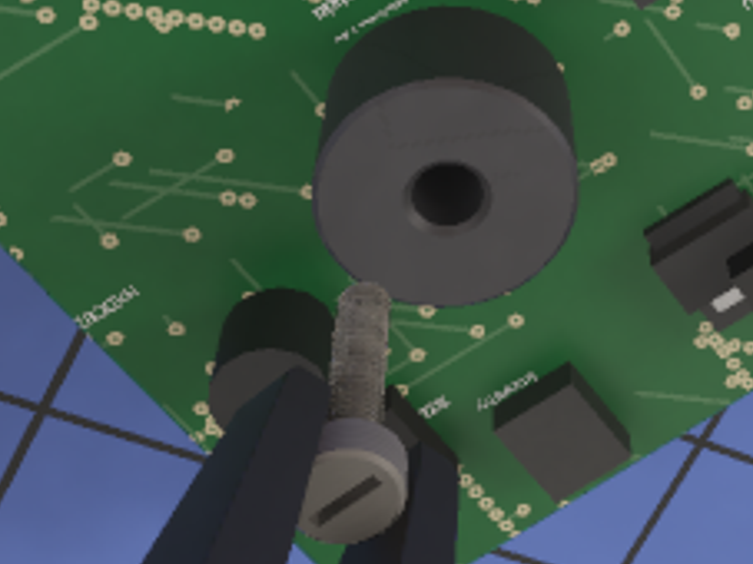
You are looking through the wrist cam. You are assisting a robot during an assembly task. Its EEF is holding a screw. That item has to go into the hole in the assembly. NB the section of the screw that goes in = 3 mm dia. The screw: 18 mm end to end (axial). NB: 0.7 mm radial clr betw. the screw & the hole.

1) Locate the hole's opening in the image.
[447, 199]
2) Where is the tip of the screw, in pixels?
[364, 302]
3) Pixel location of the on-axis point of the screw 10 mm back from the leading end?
[354, 402]
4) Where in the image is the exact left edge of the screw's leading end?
[337, 302]
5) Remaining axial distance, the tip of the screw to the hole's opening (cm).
0.8 cm
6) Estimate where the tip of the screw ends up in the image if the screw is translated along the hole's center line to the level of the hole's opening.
[370, 237]
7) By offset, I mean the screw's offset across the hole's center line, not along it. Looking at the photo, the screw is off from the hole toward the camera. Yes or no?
No
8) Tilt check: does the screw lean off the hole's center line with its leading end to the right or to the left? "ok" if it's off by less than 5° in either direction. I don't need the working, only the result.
ok
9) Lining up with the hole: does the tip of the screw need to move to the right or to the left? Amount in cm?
0.4 cm right
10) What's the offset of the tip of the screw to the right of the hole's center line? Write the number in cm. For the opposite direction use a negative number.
-0.4
